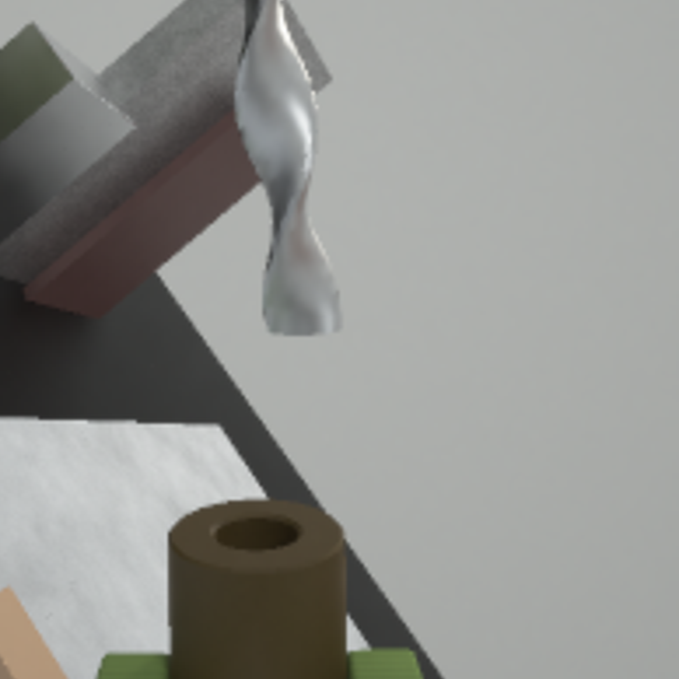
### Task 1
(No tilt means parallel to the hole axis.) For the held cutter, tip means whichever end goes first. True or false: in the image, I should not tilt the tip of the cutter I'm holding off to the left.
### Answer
False
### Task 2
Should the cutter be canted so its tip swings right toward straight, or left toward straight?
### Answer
Left
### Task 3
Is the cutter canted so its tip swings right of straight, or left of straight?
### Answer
Right
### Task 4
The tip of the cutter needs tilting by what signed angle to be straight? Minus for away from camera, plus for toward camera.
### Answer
+7°
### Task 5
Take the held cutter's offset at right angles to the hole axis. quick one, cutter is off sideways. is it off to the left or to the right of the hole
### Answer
to the right
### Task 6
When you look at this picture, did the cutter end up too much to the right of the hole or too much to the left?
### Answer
right
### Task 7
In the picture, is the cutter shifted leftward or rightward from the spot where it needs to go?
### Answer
It's shifted rightward.
